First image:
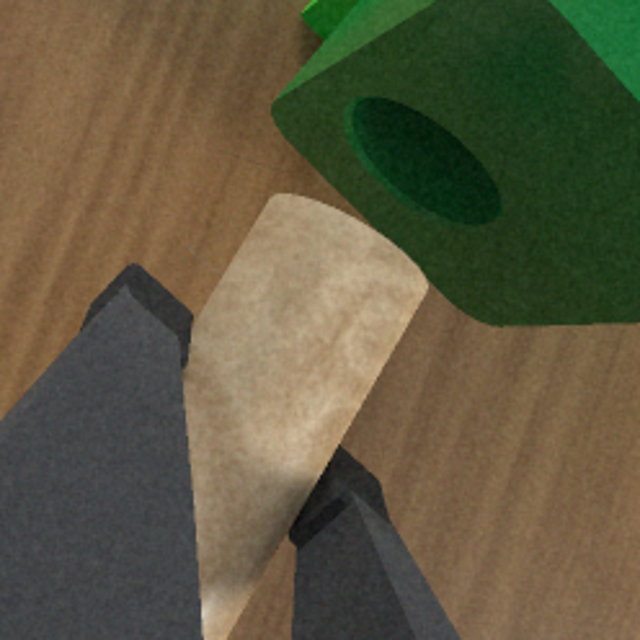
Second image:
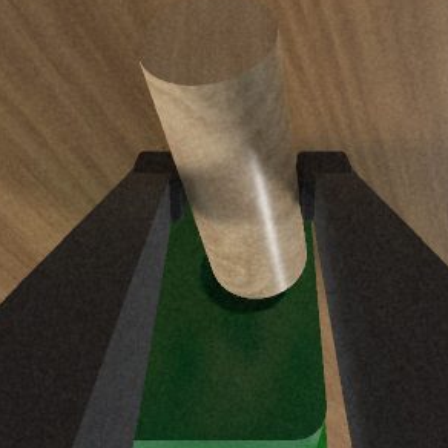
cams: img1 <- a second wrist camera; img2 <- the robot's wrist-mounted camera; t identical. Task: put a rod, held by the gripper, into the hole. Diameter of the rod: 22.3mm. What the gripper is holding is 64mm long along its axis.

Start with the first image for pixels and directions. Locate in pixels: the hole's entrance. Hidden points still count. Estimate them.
(420, 168)
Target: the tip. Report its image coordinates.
(347, 247)
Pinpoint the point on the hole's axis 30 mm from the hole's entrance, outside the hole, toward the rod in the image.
(281, 341)
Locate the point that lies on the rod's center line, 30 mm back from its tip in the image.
(222, 457)
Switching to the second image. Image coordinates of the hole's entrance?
(245, 269)
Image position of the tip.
(258, 255)
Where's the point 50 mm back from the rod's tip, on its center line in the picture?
(222, 100)
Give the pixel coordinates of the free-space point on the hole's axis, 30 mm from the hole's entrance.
(246, 200)
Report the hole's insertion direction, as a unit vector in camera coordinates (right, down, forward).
[0.00, 0.64, 0.77]
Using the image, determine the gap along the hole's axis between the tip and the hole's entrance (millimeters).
17.3 mm
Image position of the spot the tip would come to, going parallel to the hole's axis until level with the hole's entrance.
(257, 291)
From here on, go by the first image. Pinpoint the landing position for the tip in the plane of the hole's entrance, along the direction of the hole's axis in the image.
(429, 144)
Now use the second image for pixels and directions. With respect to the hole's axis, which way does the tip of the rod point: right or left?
Right
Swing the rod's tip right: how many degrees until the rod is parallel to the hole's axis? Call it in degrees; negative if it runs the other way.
-8
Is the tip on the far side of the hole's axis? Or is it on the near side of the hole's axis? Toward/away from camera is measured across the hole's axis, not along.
Near side
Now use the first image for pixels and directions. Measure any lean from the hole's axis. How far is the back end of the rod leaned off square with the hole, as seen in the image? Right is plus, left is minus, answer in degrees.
8°
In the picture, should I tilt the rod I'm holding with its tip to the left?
No
